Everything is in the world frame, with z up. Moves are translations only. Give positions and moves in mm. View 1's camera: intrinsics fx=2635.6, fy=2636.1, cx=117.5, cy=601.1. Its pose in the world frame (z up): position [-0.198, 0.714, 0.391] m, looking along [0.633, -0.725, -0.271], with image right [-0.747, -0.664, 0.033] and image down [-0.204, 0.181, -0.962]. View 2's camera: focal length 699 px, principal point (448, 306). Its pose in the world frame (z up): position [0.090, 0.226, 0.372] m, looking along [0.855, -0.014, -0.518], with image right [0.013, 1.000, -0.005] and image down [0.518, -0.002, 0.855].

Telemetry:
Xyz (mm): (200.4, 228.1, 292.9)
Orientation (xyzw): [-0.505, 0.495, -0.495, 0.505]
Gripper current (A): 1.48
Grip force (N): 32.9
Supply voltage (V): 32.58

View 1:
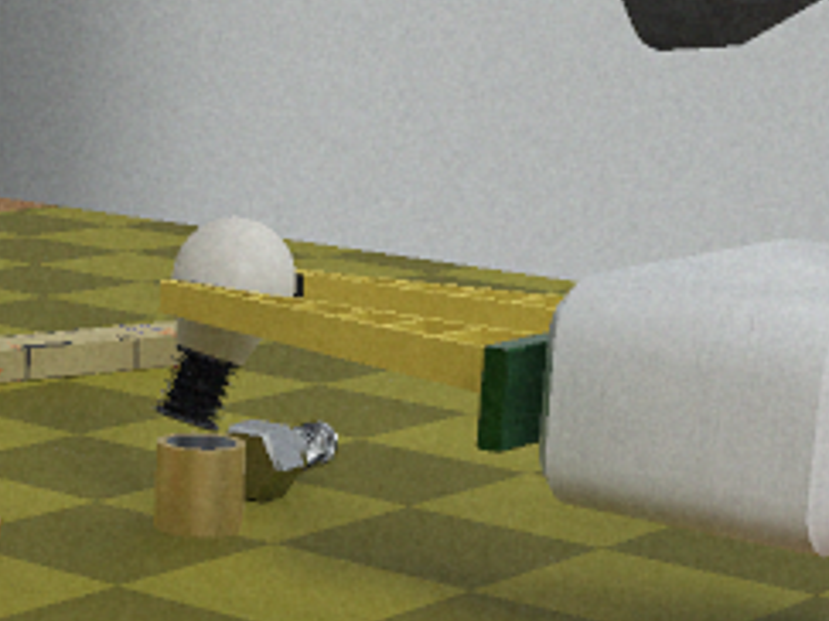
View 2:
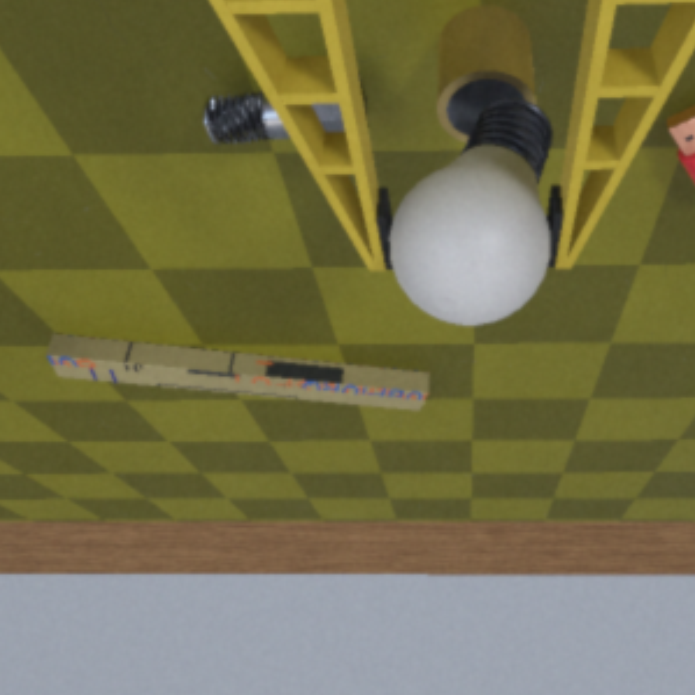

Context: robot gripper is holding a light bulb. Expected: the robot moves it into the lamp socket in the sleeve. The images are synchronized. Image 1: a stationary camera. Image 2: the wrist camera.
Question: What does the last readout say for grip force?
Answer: 32.9 N
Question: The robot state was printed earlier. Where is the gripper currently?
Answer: (200.4, 228.1, 292.9)
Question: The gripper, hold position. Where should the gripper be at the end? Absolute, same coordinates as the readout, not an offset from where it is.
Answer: (200.4, 228.1, 292.9)
